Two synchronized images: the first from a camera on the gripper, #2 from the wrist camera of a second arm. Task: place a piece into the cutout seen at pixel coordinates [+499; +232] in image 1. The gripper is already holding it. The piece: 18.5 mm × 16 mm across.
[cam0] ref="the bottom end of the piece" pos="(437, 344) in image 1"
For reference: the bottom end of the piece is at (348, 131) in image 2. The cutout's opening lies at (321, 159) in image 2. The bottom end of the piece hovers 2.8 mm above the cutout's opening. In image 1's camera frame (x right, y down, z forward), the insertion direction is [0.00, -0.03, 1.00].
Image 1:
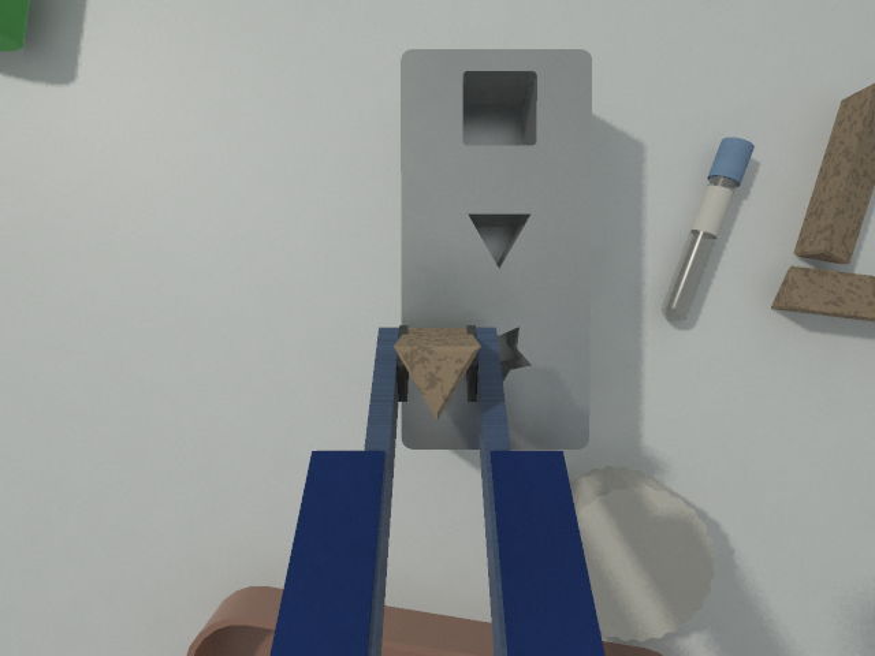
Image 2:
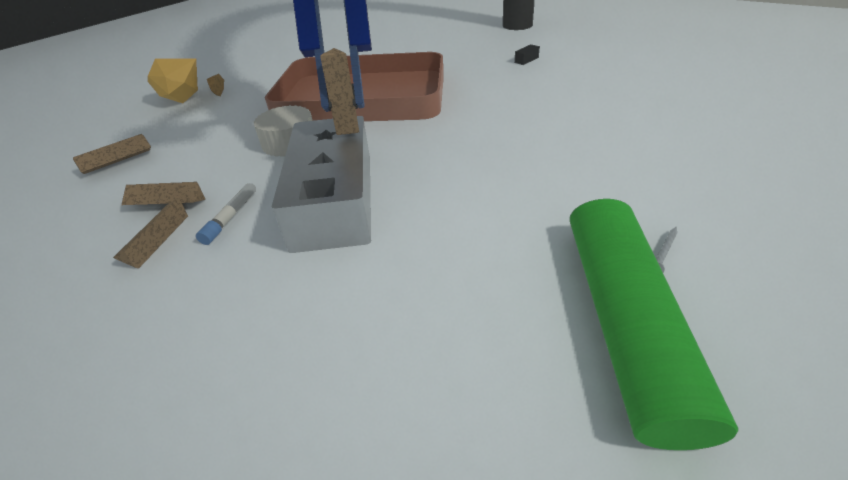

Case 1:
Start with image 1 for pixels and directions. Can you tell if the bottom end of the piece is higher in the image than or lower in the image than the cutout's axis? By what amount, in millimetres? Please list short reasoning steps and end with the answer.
Tip at (437, 344), cutout at (499, 232)
Gap along the axis ≈ 2.8 mm
Pushed straight in, it lands at (437, 343)
Its miss has a component of 111.6 px down in the image
Scale that way ≈ 3.16 px/mm
Offset = 111.6 / 3.16 = 35.3 mm
=> Lower, 35.3 mm
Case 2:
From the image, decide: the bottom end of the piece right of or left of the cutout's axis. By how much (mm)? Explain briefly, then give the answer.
Tip at (437, 344), cutout at (499, 232)
Gap along the axis ≈ 2.8 mm
Pushed straight in, it lands at (437, 343)
Its miss has a component of 61.6 px left
Scale that way ≈ 3.16 px/mm
Offset = 61.6 / 3.16 = 19.5 mm
=> Left, 19.5 mm
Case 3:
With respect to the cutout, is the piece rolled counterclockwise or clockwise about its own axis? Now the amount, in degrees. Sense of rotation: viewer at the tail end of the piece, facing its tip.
0 deg
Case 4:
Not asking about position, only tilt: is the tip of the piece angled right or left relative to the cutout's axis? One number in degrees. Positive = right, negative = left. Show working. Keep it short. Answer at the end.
Tip at (437, 344)
50 mm back along its center line: (437, 364)
If it were straight, that would be at (437, 357)
The difference has a component of 0.3 px left
At about 4.34 px/mm, that's 0.3 / 4.34 = 0.1 mm
Its tail end leans asin(0.1 / 50) = 0° that way
=> 0
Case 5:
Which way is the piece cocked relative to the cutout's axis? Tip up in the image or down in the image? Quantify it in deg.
Up, 2 deg
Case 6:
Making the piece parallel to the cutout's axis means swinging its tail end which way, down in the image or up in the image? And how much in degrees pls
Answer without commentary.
Up, 2 deg
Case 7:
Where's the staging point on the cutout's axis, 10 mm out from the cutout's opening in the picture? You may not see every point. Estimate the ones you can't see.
(502, 228)
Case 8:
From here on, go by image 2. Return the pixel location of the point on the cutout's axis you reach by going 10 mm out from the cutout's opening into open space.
(318, 147)
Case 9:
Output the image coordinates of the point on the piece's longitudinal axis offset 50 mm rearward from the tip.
(336, 68)
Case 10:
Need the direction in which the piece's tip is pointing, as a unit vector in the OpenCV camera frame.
[0.07, 0.78, 0.63]
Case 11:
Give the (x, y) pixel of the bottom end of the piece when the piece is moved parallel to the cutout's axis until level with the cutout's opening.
(349, 134)
